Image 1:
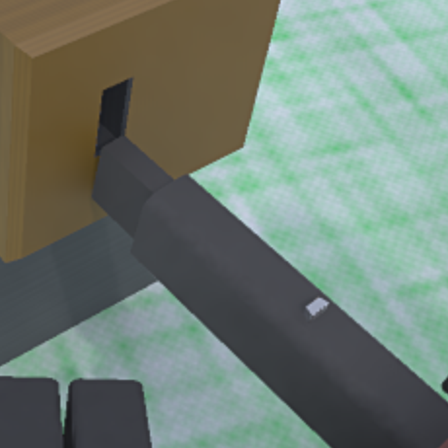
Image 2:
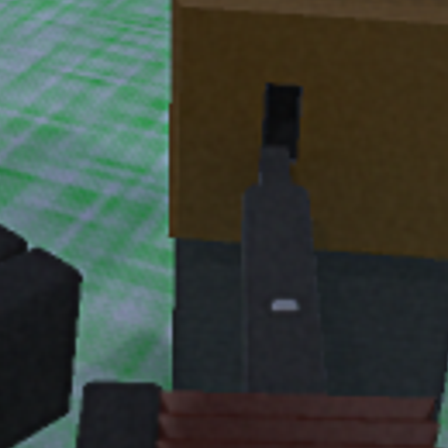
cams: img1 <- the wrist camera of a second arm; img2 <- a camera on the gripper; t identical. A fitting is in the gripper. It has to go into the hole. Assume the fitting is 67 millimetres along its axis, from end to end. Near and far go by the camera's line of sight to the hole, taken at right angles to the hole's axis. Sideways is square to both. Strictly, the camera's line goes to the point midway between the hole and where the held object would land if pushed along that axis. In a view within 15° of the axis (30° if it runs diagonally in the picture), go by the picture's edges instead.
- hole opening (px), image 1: (113, 118)
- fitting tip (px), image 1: (106, 166)
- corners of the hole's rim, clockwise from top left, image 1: (104, 91), (130, 80), (121, 142), (97, 154)
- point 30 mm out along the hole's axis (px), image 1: (275, 266)
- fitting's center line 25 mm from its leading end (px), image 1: (241, 291)
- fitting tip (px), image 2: (271, 176)
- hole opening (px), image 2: (281, 123)
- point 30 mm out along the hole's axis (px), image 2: (269, 252)
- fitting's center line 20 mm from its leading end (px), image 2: (276, 272)
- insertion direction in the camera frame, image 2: [0.10, -0.49, 0.86]
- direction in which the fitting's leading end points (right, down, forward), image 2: [0.02, -0.57, 0.82]
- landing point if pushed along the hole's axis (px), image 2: (272, 173)
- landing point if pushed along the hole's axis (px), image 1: (103, 163)
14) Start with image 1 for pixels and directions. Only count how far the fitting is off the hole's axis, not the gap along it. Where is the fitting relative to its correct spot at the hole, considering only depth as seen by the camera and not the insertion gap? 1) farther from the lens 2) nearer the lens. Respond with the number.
1
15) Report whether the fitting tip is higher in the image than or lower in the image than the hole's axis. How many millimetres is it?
5.4 mm lower
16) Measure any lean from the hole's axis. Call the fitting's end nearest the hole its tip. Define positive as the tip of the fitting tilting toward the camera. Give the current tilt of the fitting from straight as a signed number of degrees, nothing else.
7
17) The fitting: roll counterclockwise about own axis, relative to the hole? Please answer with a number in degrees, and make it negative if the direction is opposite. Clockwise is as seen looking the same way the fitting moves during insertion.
0
